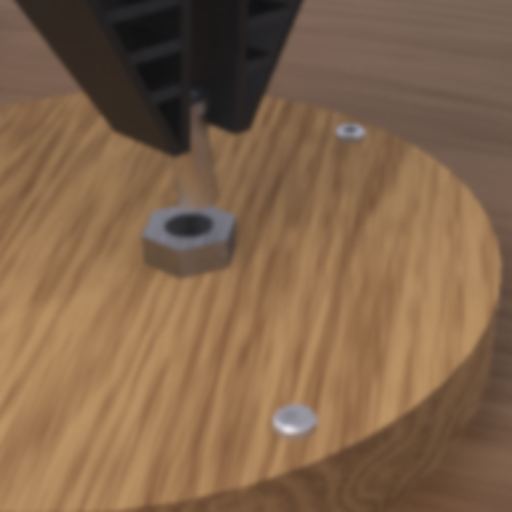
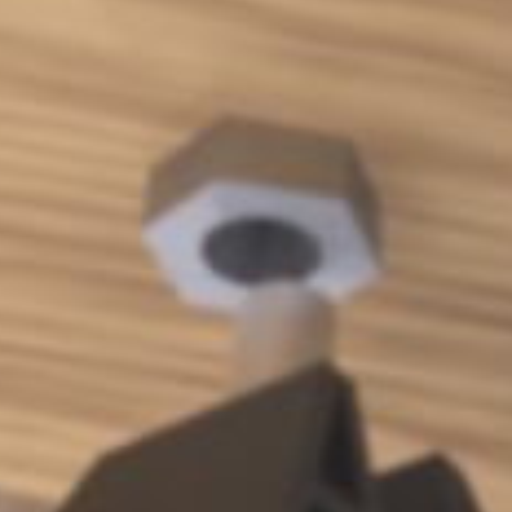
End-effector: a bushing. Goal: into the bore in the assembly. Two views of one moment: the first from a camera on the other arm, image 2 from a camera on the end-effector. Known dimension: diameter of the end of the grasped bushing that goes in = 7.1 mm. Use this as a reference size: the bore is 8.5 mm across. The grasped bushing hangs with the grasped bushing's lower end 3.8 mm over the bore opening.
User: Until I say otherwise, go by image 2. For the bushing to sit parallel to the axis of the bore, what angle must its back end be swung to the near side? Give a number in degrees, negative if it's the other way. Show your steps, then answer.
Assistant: If it were straight, the bushing would be seen about 56° from end-on
It's seen about 50° from end-on
Its back end leans 56 - 50 = 6° to the near side, so its leading end points to the far side
=> -6
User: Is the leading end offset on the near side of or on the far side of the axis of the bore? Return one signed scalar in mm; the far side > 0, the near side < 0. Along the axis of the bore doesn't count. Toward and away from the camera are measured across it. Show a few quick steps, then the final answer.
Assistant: Image 2: leading end at (287, 315), bore at (261, 253)
Image 1: leading end at (198, 199), bore at (189, 225)
Let g be the gap along the axis, d the offset away from image 2's camera, and s the offset to the right in image 2
s ≈ 2.1 mm
In image 2 it looks 4.0 mm out along the axis: 0.81 g + 0.59 d - 0.01 s = 4.0
In image 1 it looks 1.8 mm across the axis (right is positive): 1.0 d + 0.08 s = 1.8
Solving: g = 3.8 mm, d = 1.6 mm
=> 1.6
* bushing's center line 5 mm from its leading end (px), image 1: (194, 173)
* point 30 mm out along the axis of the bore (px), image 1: (180, 60)
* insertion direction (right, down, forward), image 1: [-0.01, 0.81, 0.59]
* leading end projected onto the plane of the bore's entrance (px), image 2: (290, 270)
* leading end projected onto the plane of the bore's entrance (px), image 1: (199, 219)
